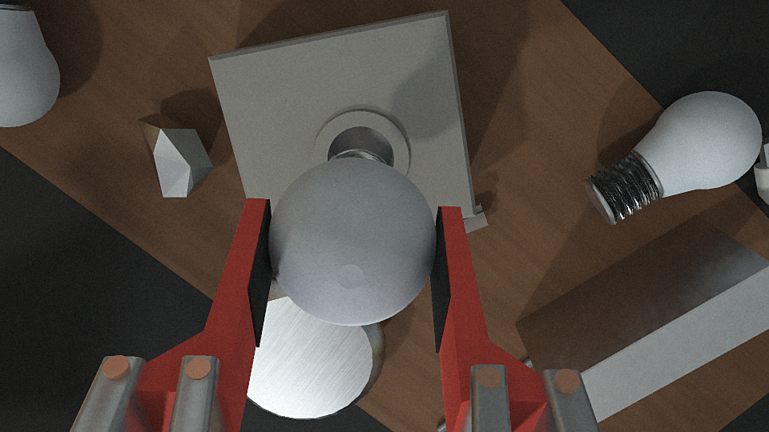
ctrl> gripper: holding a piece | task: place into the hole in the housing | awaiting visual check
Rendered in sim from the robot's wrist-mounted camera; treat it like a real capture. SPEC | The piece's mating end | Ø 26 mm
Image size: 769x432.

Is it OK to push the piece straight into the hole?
Yes. It's lined up and straight, so slide it straight in.
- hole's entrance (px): [360, 159]
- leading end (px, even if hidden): [357, 183]
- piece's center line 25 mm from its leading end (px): [355, 206]
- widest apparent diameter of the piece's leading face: 68 px
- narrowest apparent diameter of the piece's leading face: 64 px
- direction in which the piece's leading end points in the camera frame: [-0.02, -0.33, 0.94]
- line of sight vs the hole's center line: 14 degrees
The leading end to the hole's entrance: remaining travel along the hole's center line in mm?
Unclear from nearly end-on: about 21 to 46 mm. A side view would settle it.
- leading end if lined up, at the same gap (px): [358, 183]
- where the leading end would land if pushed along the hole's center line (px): [360, 159]
